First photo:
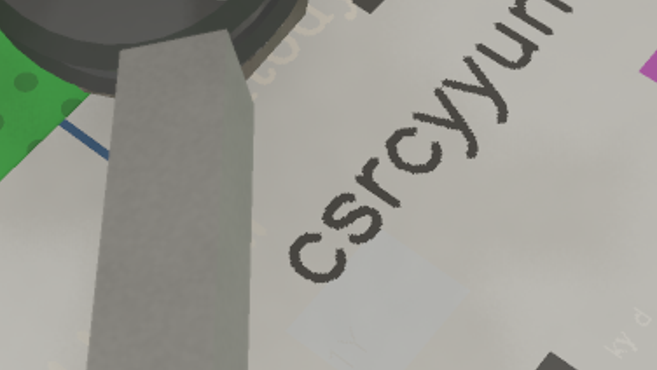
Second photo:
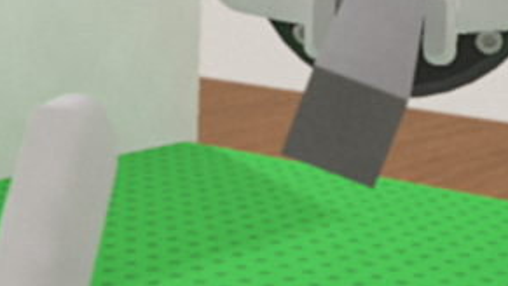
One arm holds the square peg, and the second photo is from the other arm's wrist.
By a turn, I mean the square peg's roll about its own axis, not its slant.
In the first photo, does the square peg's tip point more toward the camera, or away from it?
away

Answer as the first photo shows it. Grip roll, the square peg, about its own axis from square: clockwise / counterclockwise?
counterclockwise

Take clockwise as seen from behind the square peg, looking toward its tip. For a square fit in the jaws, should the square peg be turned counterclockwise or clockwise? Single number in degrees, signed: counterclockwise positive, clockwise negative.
-18.8

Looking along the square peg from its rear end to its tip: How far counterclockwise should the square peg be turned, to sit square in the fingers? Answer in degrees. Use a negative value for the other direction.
-18.8
